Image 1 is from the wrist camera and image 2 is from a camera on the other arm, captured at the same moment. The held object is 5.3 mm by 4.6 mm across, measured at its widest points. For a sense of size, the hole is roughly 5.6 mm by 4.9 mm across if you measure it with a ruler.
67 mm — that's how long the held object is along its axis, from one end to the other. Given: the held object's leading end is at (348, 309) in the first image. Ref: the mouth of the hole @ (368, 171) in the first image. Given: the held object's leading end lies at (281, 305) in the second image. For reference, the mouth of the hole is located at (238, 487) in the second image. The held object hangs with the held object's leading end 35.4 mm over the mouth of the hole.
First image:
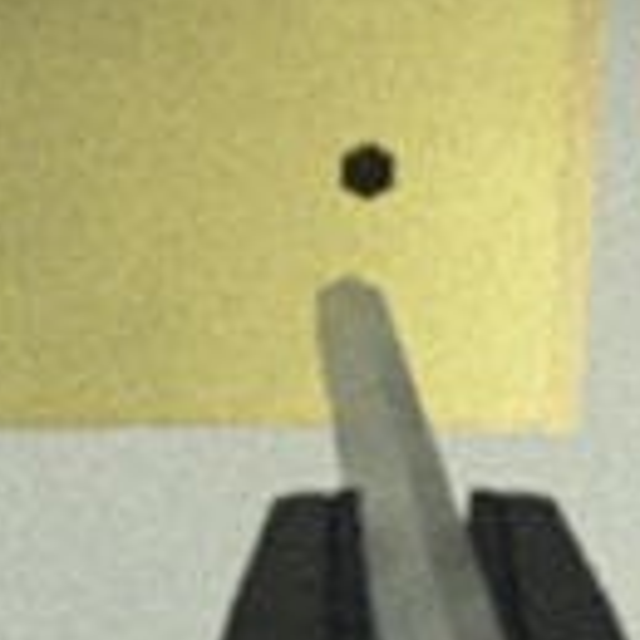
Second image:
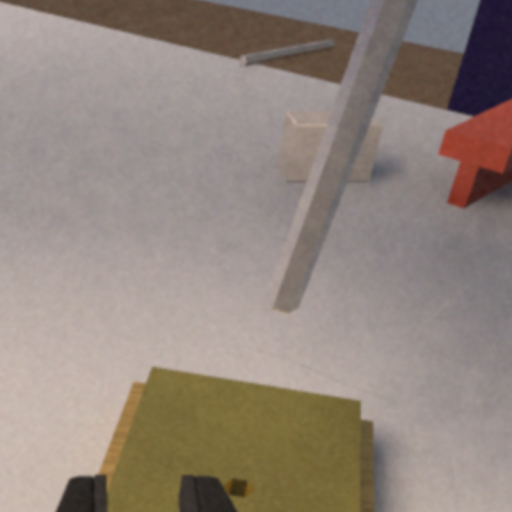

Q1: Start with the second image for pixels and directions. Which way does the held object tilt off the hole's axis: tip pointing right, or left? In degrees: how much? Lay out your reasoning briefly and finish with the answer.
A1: Tip at (281, 305)
30 mm back along its center line: (354, 108)
If it were straight, that would be at (324, 102)
The difference has a component of 30.8 px right
At about 7.83 px/mm, that's 30.8 / 7.83 = 3.9 mm
Its tail end leans asin(3.9 / 30) = 7° that way, so its tip points left
So: Left, 7°
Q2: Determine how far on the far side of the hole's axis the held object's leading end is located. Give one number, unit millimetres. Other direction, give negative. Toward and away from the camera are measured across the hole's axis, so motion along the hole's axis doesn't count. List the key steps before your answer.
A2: The second image: tip at (281, 305), hole at (238, 487)
The first image: tip at (348, 309), hole at (368, 171)
Let g be the gap along the axis, d the offset away from the second image's camera, and s the offset to the right in the second image
s ≈ 0.7 mm
In the second image it looks 29.2 mm out along the axis: 0.76 g + 0.65 d = 29.2
In the first image it looks -3.2 mm across the axis (right is positive): -0.97 d + 0.24 s = -3.2
Solving: g = 35.5 mm, d = 3.5 mm
So: +3.5
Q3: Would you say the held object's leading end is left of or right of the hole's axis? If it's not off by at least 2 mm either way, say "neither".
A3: neither
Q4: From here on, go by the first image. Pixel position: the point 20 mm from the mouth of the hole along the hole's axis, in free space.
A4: (384, 247)
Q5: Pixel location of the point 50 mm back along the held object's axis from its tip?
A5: (414, 568)
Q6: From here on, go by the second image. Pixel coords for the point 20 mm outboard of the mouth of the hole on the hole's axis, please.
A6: (257, 397)
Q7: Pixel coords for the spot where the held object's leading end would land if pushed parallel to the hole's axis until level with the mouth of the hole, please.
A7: (245, 476)
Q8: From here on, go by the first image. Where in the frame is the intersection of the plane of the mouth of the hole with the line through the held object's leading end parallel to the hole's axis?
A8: (327, 163)
